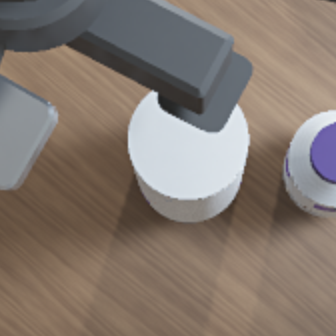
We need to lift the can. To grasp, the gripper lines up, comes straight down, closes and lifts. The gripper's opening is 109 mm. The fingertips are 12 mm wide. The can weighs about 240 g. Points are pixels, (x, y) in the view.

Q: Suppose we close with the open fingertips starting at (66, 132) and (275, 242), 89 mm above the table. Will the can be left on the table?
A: No
